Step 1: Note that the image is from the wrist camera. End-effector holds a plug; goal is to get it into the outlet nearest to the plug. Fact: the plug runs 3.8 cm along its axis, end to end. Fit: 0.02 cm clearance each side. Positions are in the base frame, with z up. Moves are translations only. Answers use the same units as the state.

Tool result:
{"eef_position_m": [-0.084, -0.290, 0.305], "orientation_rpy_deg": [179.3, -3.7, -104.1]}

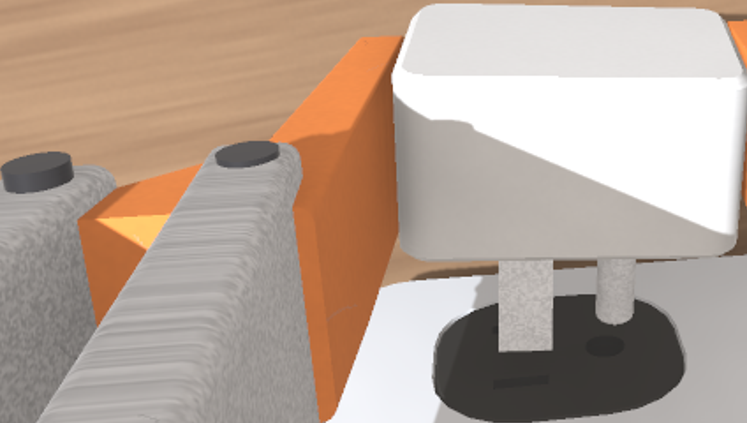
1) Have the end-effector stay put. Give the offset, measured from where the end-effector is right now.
[0.000, 0.000, 0.000]
